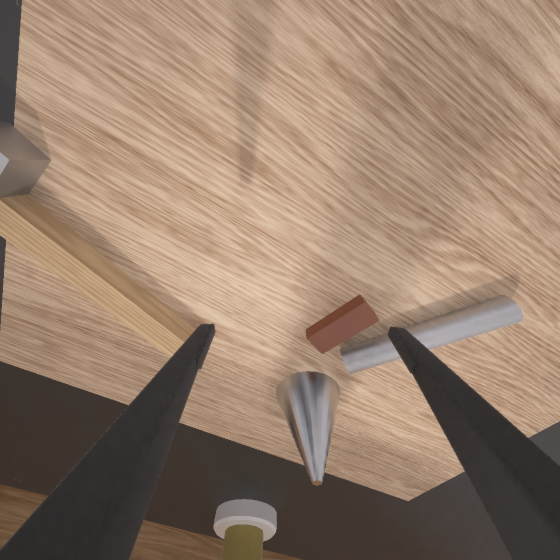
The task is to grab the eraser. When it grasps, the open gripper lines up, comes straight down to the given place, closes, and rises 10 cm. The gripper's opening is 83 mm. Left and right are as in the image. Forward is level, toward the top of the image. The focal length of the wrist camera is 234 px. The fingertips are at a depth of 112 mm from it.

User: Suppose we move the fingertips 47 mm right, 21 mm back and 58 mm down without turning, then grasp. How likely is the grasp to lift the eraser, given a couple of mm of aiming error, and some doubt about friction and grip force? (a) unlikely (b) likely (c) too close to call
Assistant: a

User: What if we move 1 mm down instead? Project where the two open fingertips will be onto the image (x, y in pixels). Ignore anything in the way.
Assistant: [215, 326] and [387, 329]
